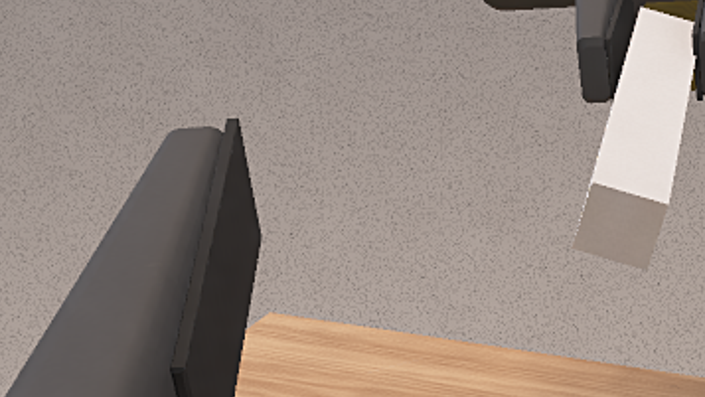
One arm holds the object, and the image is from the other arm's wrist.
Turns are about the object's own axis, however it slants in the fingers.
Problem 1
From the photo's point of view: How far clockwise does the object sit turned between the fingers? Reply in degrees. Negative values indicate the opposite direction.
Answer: +21
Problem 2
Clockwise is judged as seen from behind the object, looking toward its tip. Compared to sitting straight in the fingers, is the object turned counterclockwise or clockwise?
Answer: counterclockwise
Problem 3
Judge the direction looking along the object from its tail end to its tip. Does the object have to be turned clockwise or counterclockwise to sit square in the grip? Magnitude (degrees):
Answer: 21 deg clockwise
